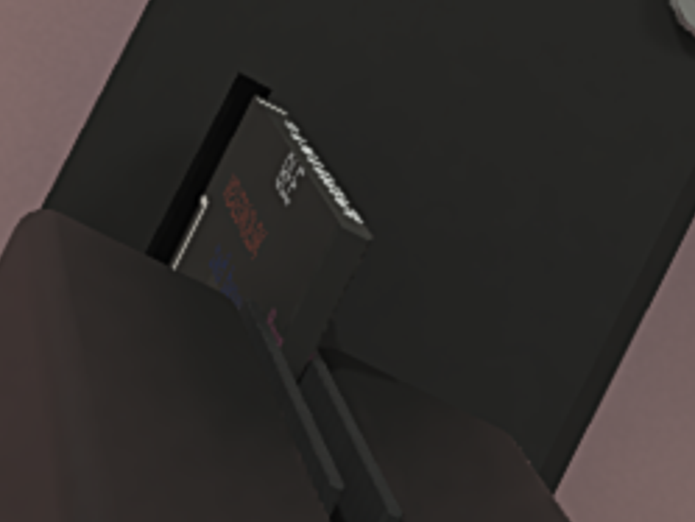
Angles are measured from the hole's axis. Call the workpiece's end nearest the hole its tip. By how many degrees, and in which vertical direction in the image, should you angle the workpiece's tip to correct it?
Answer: 11° down

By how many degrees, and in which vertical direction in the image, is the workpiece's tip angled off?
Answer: 11° up

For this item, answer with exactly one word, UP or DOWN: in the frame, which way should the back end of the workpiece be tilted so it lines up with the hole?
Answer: UP

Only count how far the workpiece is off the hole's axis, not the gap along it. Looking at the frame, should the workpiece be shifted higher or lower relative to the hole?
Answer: Higher

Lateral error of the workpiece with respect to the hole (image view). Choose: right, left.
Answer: Right

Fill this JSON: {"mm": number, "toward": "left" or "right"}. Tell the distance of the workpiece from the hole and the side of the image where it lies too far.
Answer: {"mm": 1, "toward": "right"}

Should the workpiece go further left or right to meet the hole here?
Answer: left

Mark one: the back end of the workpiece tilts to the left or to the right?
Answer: right

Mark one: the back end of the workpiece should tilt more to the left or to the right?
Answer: left

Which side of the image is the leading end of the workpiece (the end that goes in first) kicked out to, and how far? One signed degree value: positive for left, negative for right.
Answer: 11°
